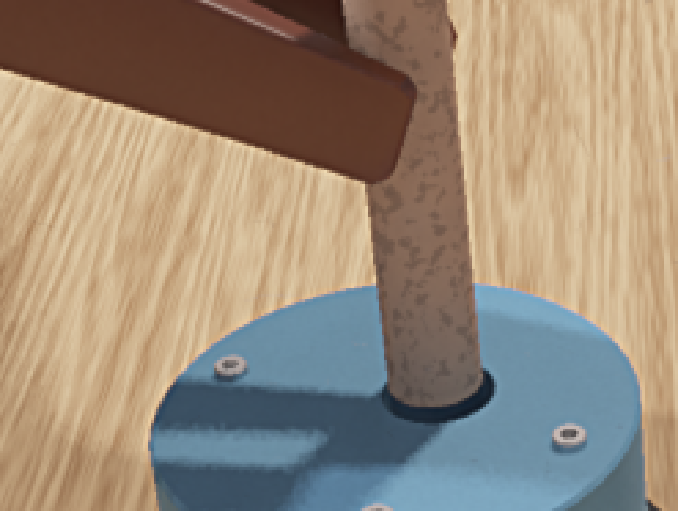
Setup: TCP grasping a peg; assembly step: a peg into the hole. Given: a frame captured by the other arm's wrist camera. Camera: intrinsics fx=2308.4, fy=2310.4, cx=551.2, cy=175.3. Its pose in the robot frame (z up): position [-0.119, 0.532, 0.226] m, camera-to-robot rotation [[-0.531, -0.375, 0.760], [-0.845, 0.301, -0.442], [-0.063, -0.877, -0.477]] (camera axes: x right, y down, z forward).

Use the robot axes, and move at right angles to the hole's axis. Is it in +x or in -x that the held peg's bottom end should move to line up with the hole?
-x
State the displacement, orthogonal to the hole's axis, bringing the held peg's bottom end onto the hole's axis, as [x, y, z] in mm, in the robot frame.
[-1.2, 0.3, 0.0]
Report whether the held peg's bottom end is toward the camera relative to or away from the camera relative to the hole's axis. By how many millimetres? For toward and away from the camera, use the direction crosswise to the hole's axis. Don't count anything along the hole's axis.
Away, 1.2 mm
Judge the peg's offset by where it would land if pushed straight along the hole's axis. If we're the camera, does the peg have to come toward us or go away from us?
toward us
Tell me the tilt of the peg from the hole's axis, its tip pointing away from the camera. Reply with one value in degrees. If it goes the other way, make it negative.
0
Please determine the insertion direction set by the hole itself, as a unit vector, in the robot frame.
[0.00, 0.00, -1.00]
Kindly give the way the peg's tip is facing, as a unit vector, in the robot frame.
[0.00, 0.00, -1.00]
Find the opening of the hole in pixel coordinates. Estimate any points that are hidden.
(438, 390)
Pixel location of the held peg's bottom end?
(435, 379)
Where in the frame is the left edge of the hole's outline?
(380, 397)
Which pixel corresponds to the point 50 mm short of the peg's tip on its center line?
(401, 57)
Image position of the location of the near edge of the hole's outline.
(441, 423)
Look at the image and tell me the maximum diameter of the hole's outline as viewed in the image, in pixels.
116 px
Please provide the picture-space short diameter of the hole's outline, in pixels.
64 px
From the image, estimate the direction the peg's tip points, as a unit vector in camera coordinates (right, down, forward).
[0.06, 0.88, 0.48]
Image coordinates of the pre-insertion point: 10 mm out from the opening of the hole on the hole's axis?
(432, 330)
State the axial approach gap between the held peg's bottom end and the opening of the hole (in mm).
1.1 mm
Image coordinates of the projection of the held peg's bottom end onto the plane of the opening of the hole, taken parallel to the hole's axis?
(435, 386)
